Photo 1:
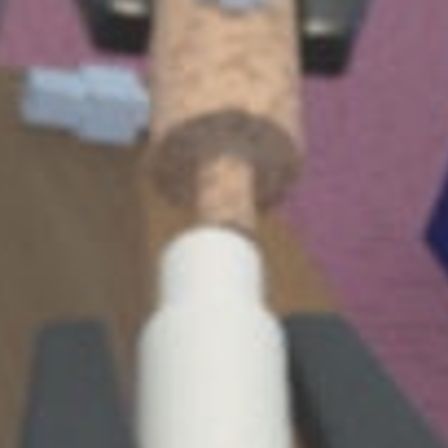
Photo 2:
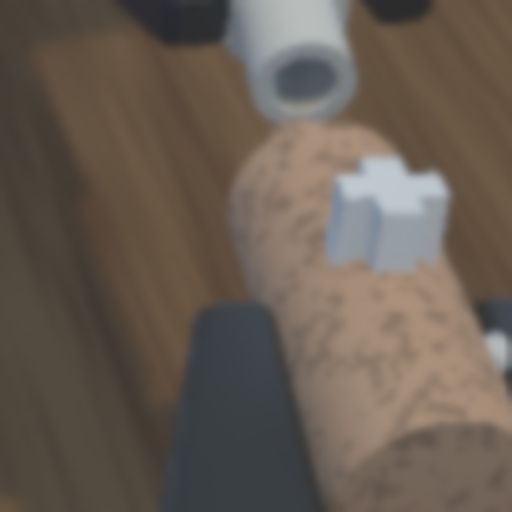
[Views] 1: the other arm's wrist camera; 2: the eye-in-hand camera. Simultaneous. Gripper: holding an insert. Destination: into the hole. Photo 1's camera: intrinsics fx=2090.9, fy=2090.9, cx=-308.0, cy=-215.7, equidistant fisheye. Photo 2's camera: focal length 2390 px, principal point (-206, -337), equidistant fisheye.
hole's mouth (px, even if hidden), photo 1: (210, 269)
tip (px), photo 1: (225, 240)
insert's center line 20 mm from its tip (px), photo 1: (224, 79)
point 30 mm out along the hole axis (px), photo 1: (204, 66)
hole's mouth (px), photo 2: (304, 85)
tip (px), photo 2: (295, 145)
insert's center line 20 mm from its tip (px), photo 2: (351, 287)
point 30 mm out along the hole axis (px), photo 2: (380, 348)
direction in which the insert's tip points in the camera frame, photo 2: [0.00, -0.30, 0.95]
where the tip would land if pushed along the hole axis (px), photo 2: (282, 99)
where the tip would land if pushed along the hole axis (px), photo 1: (226, 284)

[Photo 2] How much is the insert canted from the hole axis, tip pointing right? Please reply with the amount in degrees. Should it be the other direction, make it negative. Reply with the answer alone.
-3.3

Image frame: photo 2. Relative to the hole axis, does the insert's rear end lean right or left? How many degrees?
3.3° right

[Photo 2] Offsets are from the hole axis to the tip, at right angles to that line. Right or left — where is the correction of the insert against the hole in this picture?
Right

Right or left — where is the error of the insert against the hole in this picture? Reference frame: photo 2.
Left

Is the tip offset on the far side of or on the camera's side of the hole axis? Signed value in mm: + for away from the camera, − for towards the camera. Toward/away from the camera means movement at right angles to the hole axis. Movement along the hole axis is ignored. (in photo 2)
0.7

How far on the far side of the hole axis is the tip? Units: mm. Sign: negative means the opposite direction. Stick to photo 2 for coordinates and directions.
0.7

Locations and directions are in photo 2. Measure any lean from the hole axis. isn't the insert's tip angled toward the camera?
no

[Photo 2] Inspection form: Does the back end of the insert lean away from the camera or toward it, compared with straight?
The back end leans 7.7° toward the camera.

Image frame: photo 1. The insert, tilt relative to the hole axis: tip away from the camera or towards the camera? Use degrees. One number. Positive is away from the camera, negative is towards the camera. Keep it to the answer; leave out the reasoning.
8.3

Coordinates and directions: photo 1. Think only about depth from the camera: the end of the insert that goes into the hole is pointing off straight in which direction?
Away from the camera
